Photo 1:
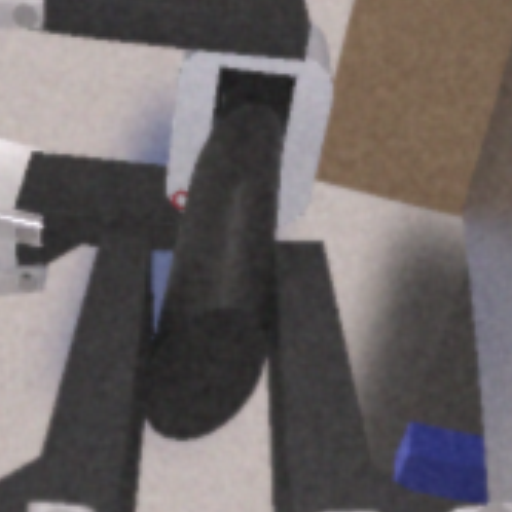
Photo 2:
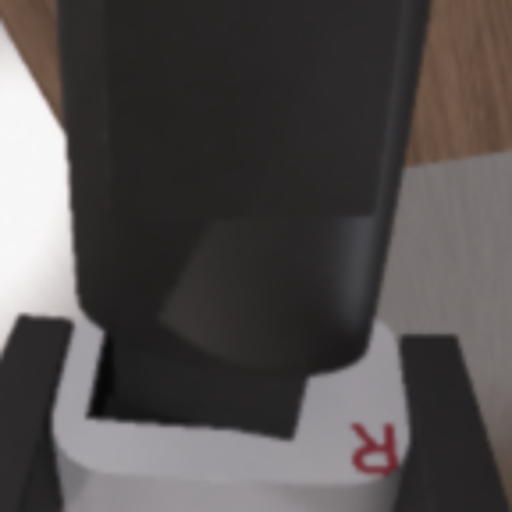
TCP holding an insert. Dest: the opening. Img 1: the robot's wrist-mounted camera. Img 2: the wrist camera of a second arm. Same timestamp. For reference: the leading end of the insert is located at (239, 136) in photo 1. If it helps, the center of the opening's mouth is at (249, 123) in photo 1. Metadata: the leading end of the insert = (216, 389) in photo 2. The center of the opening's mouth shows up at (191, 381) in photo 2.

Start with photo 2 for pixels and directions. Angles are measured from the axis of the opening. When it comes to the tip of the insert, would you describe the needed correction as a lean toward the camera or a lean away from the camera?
Toward
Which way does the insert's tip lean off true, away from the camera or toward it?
Away
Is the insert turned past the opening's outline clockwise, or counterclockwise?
clockwise
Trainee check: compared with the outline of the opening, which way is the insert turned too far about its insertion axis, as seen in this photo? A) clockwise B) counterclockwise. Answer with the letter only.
A
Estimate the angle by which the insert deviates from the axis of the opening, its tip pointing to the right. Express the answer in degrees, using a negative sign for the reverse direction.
0
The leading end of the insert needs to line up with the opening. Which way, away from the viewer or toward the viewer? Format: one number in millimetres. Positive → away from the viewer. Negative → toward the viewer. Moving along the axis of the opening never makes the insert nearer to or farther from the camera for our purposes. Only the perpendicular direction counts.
1.6
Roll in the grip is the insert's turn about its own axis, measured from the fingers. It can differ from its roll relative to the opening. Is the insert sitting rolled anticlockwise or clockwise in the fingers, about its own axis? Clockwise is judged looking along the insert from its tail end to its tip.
Clockwise
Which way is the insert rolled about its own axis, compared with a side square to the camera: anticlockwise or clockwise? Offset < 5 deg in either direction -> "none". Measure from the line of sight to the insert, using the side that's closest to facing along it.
Clockwise
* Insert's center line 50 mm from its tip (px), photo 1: (208, 335)
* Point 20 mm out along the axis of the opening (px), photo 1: (246, 188)
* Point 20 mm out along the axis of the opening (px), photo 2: (193, 257)
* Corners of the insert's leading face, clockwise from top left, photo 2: (149, 339), (306, 371), (289, 442), (122, 406)
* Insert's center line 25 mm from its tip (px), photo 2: (224, 234)
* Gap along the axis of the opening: 0.6 mm
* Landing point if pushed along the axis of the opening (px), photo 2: (216, 392)
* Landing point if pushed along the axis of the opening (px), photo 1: (239, 134)
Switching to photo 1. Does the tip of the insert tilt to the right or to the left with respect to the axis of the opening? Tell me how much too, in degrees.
Right, 3 deg
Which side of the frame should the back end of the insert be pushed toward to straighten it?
Right
